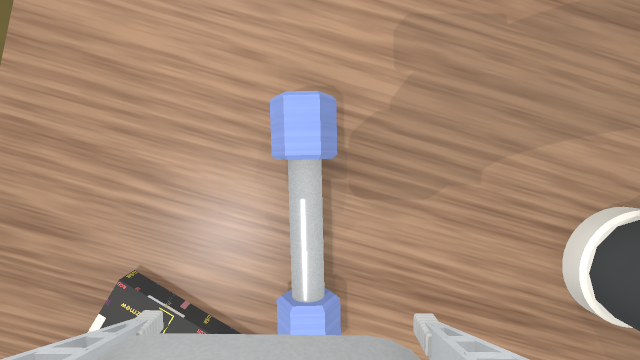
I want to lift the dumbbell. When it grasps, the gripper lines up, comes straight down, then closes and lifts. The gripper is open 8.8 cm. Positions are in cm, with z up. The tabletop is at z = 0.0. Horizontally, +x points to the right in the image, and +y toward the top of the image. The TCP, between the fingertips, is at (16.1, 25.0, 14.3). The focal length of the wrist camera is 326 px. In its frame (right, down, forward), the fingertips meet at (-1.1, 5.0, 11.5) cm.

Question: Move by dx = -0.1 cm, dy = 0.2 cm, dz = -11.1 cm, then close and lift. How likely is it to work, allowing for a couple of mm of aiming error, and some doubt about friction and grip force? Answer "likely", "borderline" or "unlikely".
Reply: unlikely

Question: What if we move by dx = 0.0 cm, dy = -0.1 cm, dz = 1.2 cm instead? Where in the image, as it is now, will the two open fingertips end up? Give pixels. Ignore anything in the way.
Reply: (145, 343) and (423, 346)
